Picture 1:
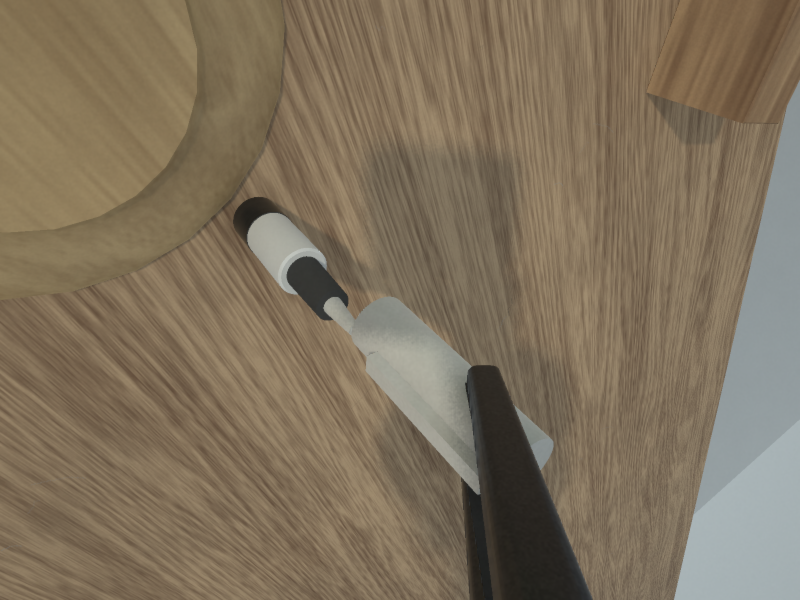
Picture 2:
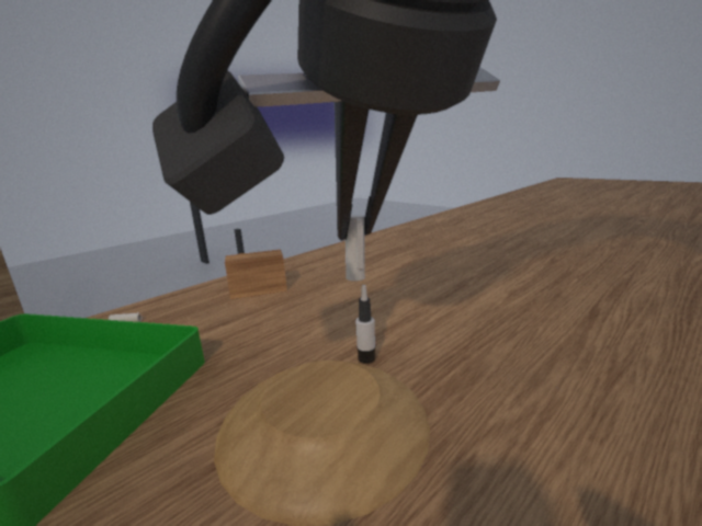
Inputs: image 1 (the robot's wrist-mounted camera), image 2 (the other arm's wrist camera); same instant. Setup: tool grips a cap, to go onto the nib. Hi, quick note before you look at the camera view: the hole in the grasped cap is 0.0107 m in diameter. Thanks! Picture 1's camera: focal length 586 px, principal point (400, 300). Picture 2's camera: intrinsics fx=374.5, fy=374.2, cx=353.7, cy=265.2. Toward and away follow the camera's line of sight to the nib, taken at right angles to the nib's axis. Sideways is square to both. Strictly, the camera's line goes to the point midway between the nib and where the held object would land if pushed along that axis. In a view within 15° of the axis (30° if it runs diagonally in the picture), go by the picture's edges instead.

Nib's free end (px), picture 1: (354, 330)
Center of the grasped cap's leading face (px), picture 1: (377, 322)
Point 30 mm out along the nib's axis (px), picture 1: (432, 418)
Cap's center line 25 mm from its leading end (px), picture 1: (453, 398)
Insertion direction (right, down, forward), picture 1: [-0.53, -0.51, 0.68]
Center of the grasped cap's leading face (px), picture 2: (355, 278)
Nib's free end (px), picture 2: (363, 285)
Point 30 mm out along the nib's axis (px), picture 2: (362, 244)
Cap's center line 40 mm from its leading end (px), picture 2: (354, 221)
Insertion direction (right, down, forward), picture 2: [0.05, 0.95, 0.32]
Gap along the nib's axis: 5 mm
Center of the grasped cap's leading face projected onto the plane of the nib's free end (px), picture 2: (355, 285)
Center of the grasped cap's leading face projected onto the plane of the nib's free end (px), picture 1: (364, 309)

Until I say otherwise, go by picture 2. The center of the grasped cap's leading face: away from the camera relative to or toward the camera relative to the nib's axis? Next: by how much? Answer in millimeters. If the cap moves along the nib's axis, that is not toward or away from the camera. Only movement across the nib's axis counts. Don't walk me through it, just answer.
0 mm

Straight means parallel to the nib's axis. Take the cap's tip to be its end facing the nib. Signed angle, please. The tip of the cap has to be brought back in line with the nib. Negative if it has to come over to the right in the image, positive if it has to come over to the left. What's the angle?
-2°

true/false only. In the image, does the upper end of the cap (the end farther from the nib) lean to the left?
false

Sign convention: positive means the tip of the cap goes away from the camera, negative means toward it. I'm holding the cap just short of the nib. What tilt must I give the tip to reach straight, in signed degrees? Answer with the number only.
5

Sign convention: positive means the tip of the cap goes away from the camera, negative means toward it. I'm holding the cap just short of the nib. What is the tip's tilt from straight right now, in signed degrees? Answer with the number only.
-5
